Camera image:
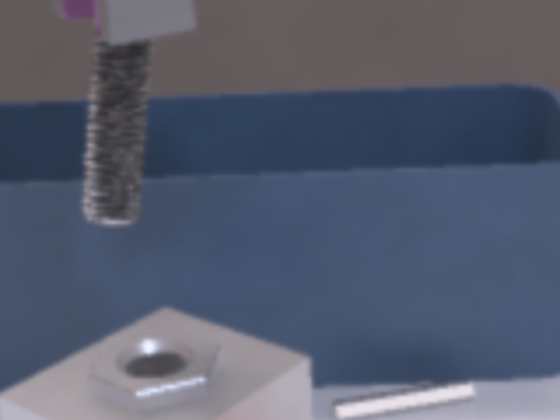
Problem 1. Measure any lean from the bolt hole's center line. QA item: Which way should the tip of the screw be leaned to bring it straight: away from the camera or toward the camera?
The tip should be leaned 4.1° away from the camera.
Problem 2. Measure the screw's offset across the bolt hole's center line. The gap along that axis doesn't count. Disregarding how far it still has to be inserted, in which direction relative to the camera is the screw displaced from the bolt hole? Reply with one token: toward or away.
away
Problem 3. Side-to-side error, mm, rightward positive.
-5 mm
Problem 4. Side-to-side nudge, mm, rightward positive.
5 mm
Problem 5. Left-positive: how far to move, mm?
-5 mm
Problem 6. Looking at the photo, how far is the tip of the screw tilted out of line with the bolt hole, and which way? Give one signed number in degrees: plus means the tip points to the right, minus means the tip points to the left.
-10.8°
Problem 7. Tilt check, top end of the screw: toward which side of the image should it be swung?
Left
